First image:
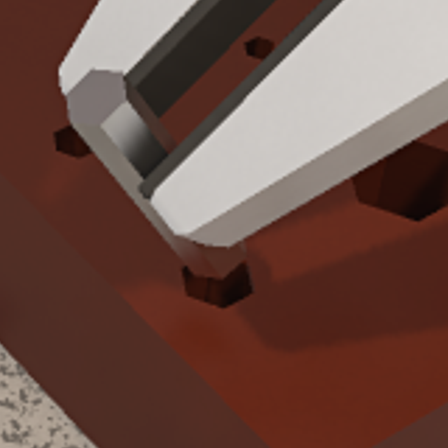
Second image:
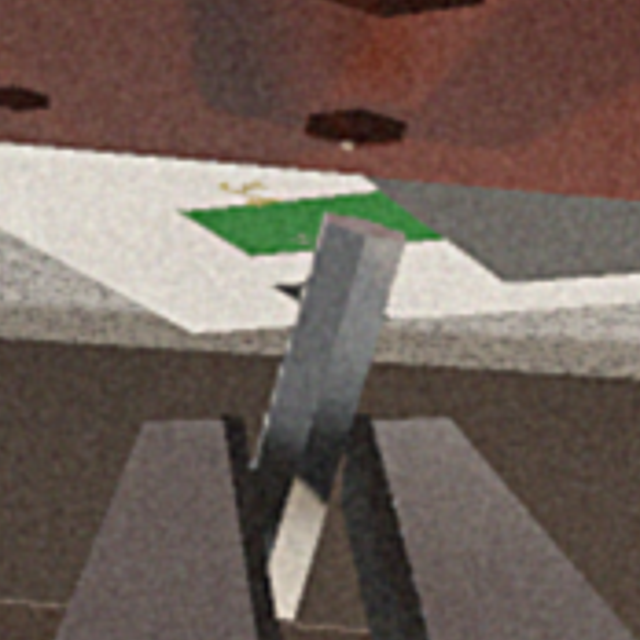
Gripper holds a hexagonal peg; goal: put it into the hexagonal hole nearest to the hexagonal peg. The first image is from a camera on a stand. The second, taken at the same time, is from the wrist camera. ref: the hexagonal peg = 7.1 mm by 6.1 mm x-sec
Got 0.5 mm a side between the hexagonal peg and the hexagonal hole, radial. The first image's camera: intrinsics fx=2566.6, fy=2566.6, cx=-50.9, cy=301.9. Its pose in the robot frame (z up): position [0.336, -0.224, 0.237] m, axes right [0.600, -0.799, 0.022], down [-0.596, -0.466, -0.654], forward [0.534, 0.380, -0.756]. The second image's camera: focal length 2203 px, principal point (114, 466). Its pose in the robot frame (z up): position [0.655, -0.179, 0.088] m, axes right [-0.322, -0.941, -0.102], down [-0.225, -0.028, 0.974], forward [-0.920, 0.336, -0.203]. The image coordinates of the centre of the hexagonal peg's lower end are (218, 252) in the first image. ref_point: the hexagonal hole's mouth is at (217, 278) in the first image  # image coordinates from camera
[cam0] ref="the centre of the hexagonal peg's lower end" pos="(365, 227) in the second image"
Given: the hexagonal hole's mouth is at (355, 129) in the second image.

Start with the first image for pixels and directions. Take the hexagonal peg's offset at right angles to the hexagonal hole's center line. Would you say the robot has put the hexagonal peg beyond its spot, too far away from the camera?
No

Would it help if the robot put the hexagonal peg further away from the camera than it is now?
Yes

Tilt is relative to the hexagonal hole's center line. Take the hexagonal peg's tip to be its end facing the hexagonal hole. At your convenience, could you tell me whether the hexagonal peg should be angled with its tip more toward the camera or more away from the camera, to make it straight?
Toward

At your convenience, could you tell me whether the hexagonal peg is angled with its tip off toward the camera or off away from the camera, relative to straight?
Away
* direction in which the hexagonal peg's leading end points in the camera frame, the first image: [0.46, 0.47, 0.75]
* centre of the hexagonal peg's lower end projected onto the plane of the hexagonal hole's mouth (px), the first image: (211, 294)

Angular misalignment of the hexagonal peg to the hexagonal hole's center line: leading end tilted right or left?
right

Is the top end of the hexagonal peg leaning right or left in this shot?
Left.
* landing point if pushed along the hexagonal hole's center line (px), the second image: (372, 140)
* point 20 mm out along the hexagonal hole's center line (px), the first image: (237, 150)
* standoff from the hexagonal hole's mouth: 6.9 mm
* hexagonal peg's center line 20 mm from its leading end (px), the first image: (141, 155)
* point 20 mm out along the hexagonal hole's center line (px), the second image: (334, 387)
